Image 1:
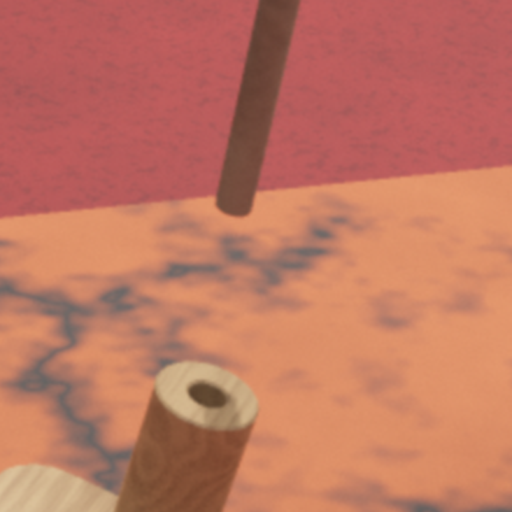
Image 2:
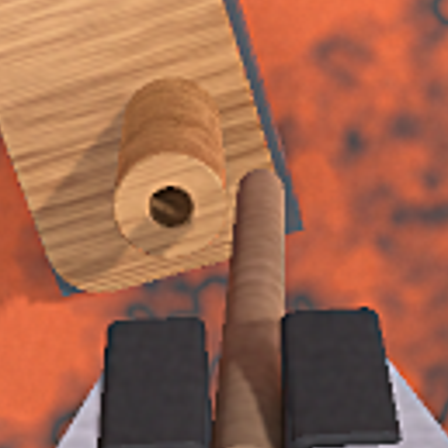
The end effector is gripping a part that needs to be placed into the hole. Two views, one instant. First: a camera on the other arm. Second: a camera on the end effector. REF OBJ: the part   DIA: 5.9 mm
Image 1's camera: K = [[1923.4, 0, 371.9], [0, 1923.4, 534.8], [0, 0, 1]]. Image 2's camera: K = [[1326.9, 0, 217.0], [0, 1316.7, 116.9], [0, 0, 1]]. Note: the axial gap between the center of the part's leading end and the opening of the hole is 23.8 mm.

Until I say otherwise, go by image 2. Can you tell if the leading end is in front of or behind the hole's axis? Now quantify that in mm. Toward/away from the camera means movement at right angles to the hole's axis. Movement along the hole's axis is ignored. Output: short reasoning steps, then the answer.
Image 2: leading end at (260, 190), hole at (170, 208)
Image 1: leading end at (233, 206), hole at (208, 394)
Let g be the gap along the axis, d the offset away from image 2's camera, and s the offset to the right in image 2
s ≈ 12.3 mm
In image 2 it looks -2.4 mm out along the axis: 0.39 g + 0.92 d - 0.08 s = -2.4
In image 1 it looks 28.7 mm out along the axis: 0.82 g - 0.23 d + 0.52 s = 28.7
Solving: g = 23.9 mm, d = -11.7 mm
So: 11.7 mm in front
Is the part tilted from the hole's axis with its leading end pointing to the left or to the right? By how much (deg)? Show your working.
Leading end at (260, 190)
50 mm back along its center line: (251, 370)
If it were straight, that would be at (291, 396)
The difference has a component of 39.3 px to the left
At about 11.07 px/mm, that's 39.3 / 11.07 = 3.6 mm
Its back end leans asin(3.6 / 50) = 4° that way, so its leading end points to the right
So: 4 deg right
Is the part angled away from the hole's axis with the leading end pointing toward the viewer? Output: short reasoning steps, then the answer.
If it were straight, the part would be seen about 22° from end-on
It's seen about 19° from end-on
Its back end leans 22 - 19 = 3° toward the viewer, so its leading end points away from the viewer
So: No
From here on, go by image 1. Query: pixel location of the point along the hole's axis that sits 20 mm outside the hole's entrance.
(243, 290)
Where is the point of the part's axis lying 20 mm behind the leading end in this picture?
(258, 93)
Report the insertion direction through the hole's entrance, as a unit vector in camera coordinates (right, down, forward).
[-0.32, 0.73, 0.60]
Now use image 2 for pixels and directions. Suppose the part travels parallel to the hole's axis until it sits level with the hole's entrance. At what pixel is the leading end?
(251, 128)
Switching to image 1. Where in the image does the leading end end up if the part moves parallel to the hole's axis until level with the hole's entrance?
(193, 329)
